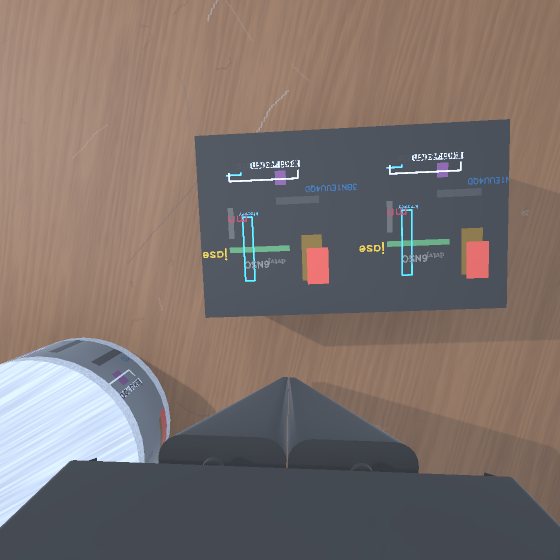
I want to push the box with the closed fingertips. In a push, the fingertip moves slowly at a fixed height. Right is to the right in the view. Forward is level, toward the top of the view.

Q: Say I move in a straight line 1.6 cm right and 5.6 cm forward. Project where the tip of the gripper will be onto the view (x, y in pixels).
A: (324, 266)

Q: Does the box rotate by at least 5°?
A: No.

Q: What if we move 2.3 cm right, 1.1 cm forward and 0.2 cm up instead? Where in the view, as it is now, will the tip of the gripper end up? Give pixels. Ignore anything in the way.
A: (340, 367)

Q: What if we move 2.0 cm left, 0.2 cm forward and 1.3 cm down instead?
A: (247, 373)

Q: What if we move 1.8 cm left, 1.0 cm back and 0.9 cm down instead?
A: (251, 401)
